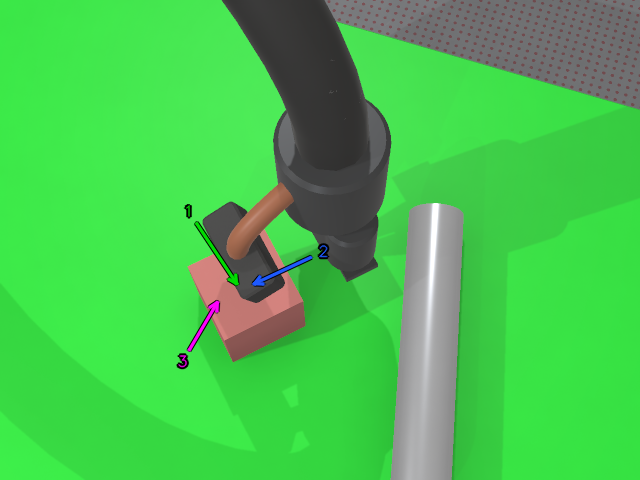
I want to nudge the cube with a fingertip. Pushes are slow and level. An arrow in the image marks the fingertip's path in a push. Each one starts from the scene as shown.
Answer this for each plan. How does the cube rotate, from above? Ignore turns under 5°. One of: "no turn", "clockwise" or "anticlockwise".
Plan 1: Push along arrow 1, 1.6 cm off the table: no turn
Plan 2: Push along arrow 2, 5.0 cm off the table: no turn
